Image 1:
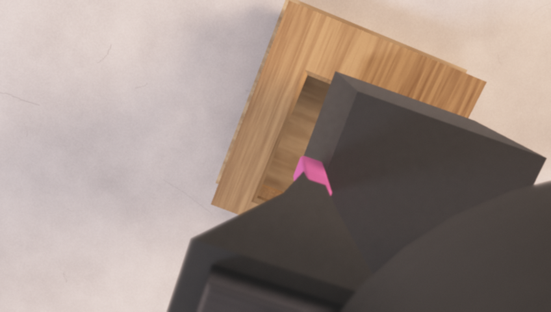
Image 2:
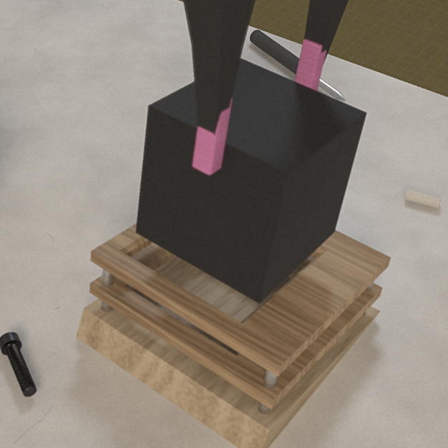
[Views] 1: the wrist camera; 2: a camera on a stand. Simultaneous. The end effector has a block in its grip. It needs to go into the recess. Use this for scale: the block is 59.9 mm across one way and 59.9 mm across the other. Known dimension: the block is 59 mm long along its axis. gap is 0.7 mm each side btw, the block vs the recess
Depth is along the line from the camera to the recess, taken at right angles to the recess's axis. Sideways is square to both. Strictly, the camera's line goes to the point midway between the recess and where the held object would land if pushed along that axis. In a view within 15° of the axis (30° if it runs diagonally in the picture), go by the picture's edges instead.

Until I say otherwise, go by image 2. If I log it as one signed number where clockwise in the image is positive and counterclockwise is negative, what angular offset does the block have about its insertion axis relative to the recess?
-2°
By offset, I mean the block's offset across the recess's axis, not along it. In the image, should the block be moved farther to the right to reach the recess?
No
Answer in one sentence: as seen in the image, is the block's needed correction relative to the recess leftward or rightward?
Its needed correction is leftward.
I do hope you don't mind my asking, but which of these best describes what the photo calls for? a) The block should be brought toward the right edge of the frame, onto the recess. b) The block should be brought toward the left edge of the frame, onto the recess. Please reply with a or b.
b
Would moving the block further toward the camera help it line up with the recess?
No
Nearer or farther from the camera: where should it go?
farther
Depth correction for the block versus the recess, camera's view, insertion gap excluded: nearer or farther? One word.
farther
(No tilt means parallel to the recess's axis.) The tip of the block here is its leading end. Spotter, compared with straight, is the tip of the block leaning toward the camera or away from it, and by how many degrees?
Away from the camera, 2°
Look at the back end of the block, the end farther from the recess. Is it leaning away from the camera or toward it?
Toward it
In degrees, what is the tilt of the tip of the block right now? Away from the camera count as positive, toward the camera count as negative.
+2°
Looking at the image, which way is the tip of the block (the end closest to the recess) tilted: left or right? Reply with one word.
left
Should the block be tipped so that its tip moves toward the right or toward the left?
Its tip should move toward the right.
